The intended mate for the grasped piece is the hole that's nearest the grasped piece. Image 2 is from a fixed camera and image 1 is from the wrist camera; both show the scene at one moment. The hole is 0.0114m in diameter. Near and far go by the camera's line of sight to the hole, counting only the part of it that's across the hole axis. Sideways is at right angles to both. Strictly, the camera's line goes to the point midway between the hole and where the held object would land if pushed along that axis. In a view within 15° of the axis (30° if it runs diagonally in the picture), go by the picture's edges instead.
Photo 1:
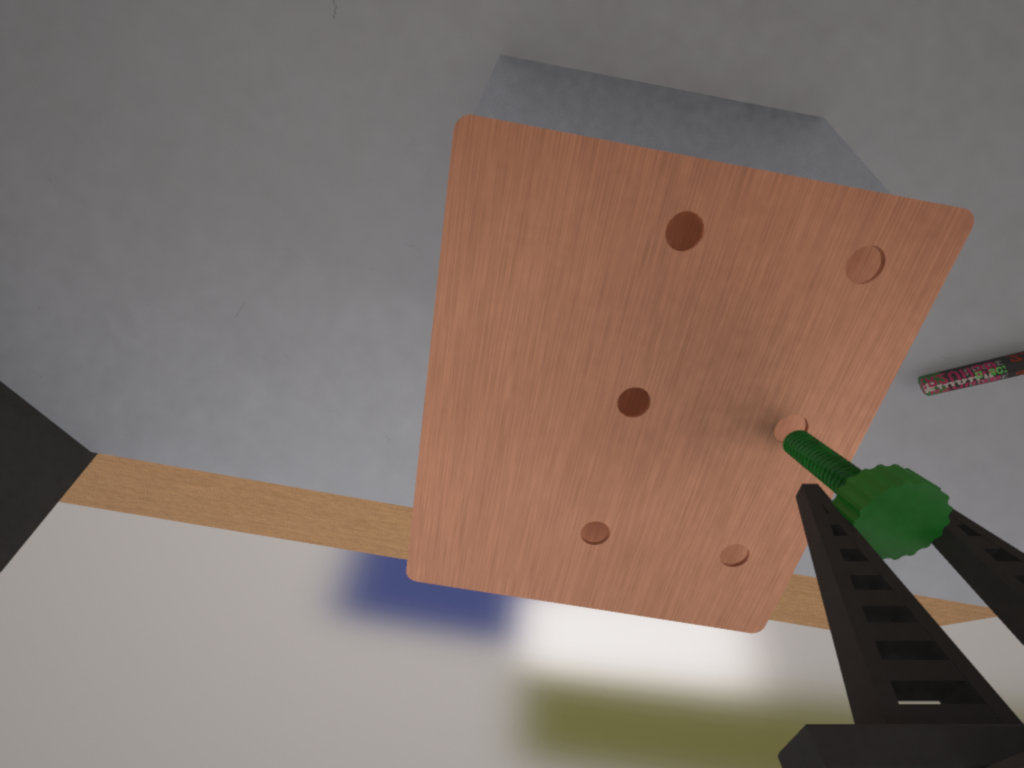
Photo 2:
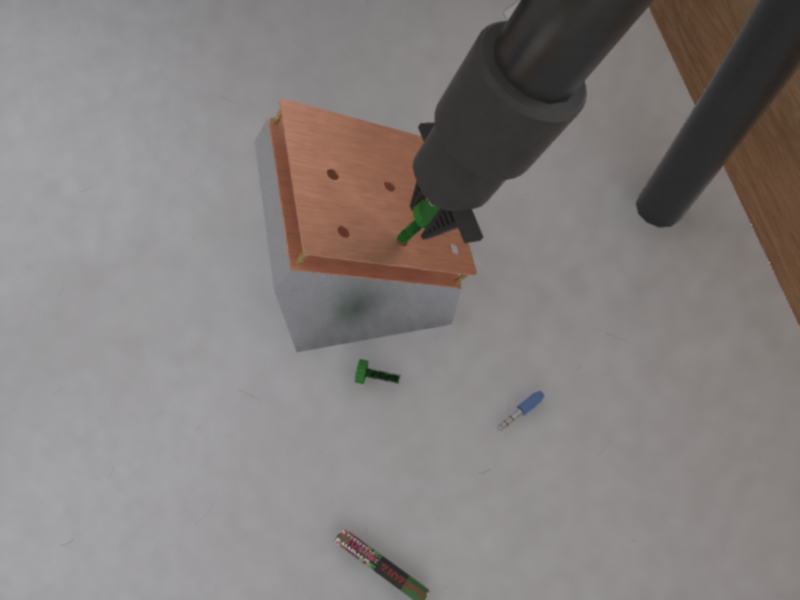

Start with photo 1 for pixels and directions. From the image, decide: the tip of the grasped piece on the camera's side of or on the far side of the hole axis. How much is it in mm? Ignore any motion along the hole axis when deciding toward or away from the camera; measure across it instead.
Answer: 2.0 mm to the far side

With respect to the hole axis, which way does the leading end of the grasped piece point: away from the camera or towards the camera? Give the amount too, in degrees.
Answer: 1 degree towards
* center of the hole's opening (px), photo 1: [791, 429]
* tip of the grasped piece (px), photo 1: [796, 442]
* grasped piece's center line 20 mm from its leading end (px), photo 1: [837, 473]
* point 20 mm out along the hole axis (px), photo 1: [829, 459]
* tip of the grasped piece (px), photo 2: [401, 238]
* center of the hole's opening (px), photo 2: [402, 240]
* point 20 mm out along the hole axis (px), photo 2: [415, 227]
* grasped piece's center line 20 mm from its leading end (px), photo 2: [415, 226]
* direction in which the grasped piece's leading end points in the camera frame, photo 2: [-0.54, 0.42, 0.73]
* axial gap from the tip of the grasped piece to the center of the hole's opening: 3.5 mm
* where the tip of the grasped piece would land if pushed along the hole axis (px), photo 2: [399, 240]
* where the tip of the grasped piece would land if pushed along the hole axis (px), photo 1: [790, 437]

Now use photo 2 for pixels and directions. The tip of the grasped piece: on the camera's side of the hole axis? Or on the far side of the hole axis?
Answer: camera's side
